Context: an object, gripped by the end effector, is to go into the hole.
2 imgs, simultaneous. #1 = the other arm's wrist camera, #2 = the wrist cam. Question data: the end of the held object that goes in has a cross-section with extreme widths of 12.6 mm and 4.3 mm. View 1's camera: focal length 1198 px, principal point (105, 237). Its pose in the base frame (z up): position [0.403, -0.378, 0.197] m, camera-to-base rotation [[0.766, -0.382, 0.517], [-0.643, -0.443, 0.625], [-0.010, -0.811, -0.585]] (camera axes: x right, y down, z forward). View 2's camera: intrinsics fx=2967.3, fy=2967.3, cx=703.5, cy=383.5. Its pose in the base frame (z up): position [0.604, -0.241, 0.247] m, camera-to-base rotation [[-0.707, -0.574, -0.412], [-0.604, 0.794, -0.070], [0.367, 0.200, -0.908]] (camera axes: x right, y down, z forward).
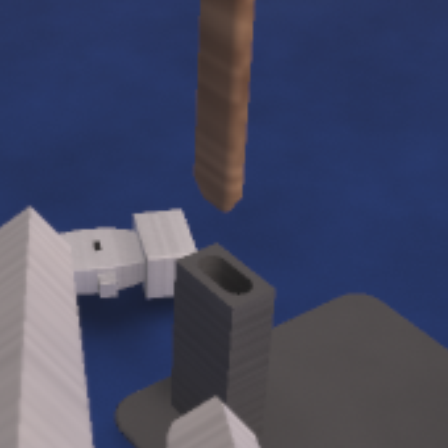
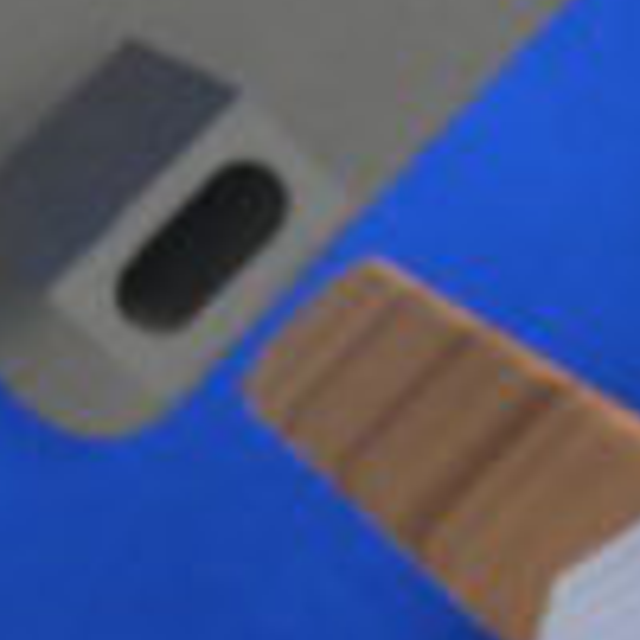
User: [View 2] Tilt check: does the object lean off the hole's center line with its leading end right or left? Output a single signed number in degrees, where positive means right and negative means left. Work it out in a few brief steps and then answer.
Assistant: Leading end at (305, 328)
50 mm back along its center line: (557, 518)
If it were straight, that would be at (556, 515)
The difference has a component of 0.4 px right
At about 19.52 px/mm, that's 0.4 / 19.52 = 0.0 mm
Its back end leans asin(0.0 / 50) = 0° that way
Answer: 0
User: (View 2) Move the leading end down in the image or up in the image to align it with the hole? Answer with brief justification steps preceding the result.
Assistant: Leading end at (305, 328), hole at (202, 247)
Gap along the axis ≈ 19.5 mm
Pushed straight in, it lands at (236, 277)
Its miss has a component of 31.5 px down in the image
Scale that way ≈ 14.11 px/mm
Offset = 31.5 / 14.11 = 2.2 mm
Answer: up
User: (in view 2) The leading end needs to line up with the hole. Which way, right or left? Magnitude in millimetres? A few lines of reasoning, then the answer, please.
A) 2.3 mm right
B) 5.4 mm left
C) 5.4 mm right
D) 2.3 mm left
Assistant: Leading end at (305, 328), hole at (202, 247)
Gap along the axis ≈ 19.5 mm
Pushed straight in, it lands at (236, 277)
Its miss has a component of 33.0 px right
Scale that way ≈ 14.18 px/mm
Offset = 33.0 / 14.18 = 2.3 mm
Answer: D
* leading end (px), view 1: (217, 202)
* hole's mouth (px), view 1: (224, 274)
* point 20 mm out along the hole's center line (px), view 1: (229, 194)
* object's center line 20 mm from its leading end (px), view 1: (221, 113)
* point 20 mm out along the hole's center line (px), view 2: (270, 297)
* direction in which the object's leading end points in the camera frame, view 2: [-0.37, -0.20, 0.91]
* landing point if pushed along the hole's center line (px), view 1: (212, 280)
